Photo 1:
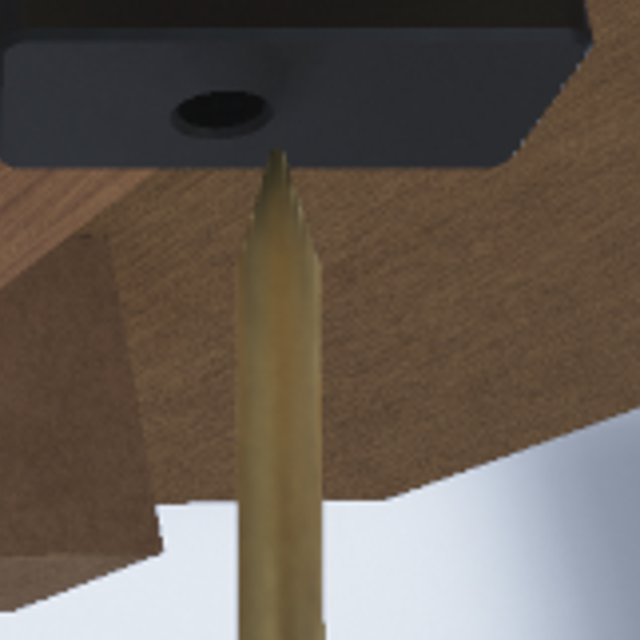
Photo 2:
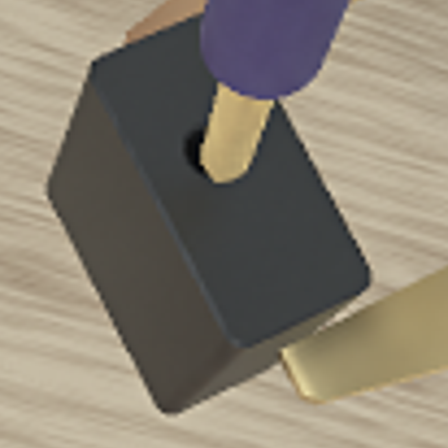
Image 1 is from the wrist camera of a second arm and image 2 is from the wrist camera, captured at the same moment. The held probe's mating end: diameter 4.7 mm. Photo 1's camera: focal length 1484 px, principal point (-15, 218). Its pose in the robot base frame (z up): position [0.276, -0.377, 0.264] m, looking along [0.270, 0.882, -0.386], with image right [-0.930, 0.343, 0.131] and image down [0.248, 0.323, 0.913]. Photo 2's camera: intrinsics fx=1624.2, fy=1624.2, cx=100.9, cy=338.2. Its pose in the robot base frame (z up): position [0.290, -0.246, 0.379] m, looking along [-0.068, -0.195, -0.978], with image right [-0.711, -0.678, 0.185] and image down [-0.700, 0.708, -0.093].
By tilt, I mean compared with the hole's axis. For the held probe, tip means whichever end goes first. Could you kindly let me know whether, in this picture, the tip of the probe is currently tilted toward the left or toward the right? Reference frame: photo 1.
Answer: The tip is tilted toward the right.
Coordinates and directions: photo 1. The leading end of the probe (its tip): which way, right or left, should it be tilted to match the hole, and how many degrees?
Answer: Left, 4.3°
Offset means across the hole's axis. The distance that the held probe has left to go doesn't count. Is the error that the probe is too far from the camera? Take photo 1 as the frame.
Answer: Yes
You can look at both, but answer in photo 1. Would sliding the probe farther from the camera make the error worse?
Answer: Yes
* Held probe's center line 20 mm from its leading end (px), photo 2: (242, 104)
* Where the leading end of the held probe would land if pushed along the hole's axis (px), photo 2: (214, 184)
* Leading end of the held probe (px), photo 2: (218, 180)
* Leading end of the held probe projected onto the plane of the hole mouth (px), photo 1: (274, 127)
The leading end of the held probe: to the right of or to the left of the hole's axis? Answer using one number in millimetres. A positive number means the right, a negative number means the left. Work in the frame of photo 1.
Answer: 3
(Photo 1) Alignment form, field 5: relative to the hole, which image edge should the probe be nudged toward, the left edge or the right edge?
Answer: Left edge
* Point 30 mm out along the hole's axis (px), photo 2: (291, 24)
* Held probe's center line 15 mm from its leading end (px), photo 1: (278, 400)
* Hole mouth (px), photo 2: (211, 149)
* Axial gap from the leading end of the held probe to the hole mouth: 2 mm
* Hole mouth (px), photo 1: (221, 116)
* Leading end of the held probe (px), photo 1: (276, 150)
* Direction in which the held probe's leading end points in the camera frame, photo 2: [-0.03, 0.23, 0.97]
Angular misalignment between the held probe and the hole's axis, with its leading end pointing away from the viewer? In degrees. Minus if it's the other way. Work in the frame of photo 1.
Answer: -5.0
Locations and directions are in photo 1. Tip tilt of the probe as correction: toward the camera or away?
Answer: As correction, the tip should be tilted 5.0° away from the camera.
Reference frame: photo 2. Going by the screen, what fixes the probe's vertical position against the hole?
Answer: Bring it higher
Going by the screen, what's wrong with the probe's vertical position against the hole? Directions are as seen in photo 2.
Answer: It's low
